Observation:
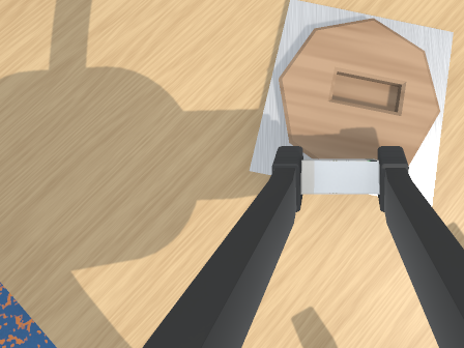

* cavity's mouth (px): x=367, y=91
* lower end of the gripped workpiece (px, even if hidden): x=340, y=173
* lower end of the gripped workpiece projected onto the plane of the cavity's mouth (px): x=340, y=173
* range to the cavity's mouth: 17.8 cm

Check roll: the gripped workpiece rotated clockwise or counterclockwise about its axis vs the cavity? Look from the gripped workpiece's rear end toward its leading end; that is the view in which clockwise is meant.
counterclockwise
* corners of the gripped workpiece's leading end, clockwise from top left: x=306, y=160, x=373, y=160, x=374, y=187, x=306, y=187

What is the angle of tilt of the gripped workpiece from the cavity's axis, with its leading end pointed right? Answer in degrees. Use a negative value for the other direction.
4

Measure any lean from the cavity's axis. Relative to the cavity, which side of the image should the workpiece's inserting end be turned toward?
Left
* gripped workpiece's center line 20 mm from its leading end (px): x=340, y=176

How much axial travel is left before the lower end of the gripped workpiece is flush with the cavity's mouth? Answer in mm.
Can't tell exactly from nearly end-on: probably 0 to 17 mm. A side view would help.

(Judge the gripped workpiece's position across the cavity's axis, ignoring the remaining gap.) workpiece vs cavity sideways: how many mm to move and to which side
13 mm, right

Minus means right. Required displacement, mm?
-13 mm

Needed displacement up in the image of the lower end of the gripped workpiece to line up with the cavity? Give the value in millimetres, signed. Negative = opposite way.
36

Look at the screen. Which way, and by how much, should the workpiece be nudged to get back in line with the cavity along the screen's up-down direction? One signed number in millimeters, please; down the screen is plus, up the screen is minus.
-36 mm
